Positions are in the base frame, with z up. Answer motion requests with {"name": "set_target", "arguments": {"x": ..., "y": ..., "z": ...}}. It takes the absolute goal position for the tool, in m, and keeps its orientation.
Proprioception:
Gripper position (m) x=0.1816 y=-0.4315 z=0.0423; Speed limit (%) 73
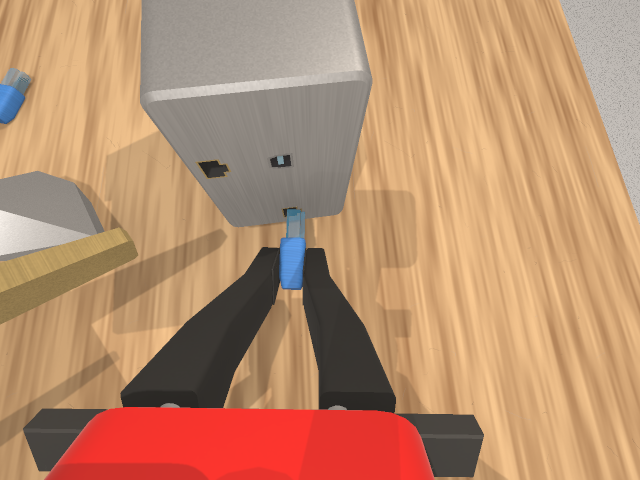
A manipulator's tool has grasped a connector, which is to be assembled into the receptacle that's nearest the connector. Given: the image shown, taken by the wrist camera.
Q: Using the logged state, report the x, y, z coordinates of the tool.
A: x=0.1816 y=-0.4315 z=0.0423
